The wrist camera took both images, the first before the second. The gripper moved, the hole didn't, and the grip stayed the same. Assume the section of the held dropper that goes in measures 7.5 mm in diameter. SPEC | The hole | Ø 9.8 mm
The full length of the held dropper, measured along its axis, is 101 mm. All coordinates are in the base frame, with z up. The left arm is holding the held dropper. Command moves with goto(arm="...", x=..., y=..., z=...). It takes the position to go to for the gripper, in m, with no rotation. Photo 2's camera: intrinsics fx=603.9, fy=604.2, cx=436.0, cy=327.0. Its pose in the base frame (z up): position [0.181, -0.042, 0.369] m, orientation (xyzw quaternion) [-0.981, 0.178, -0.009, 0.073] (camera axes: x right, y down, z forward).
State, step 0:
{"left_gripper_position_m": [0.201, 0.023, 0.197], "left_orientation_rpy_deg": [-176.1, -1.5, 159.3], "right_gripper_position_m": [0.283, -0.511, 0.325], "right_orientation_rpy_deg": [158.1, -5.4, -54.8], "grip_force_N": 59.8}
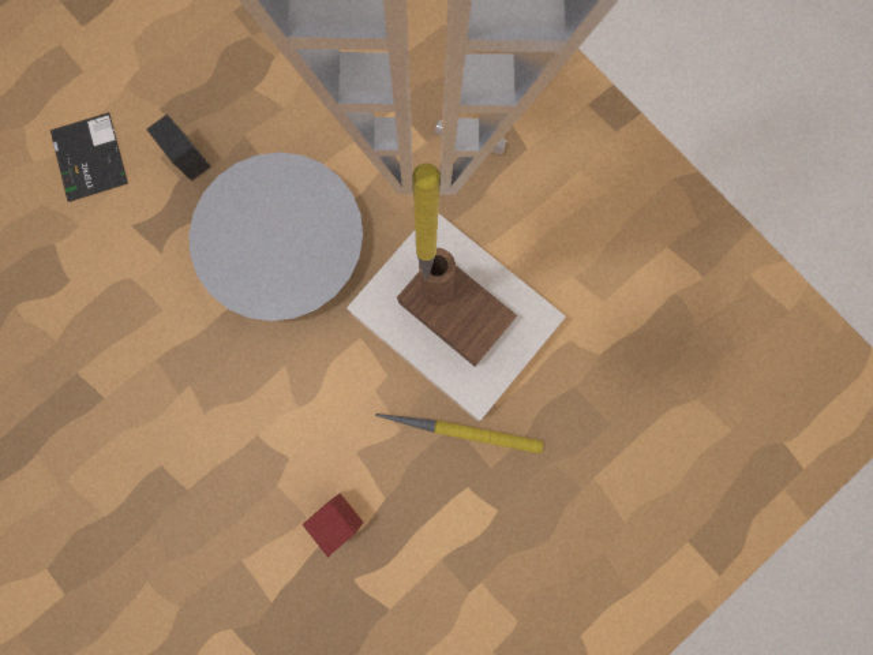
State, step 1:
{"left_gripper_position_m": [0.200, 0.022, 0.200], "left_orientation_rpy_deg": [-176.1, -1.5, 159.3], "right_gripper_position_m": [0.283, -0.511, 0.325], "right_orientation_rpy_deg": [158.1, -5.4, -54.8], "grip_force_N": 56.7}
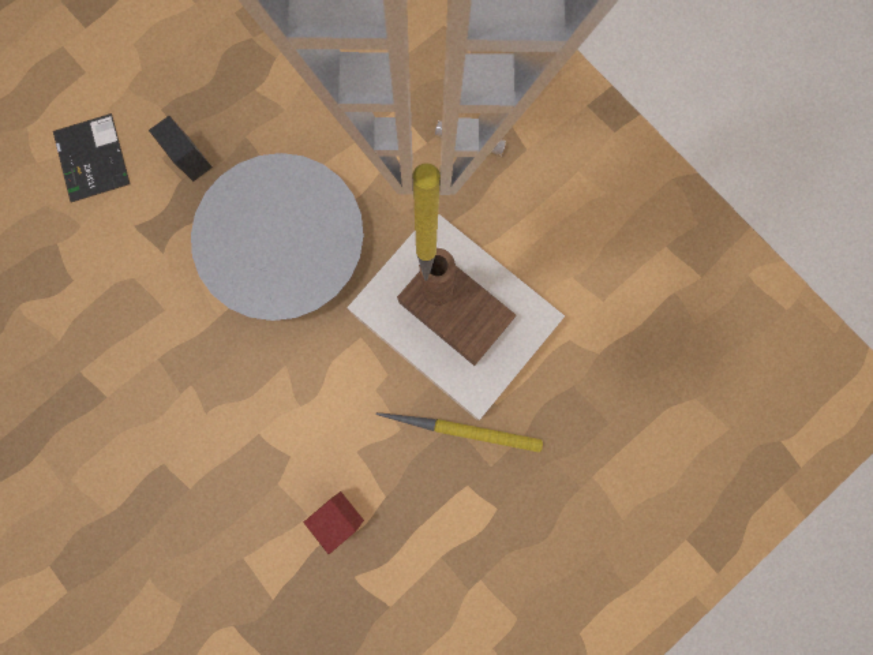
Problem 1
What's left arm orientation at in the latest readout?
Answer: [-176.1, -1.5, 159.3]

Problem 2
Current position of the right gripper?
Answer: [0.283, -0.511, 0.325]

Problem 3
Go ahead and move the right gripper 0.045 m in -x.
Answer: goto(arm="right", x=0.238, y=-0.511, z=0.325)
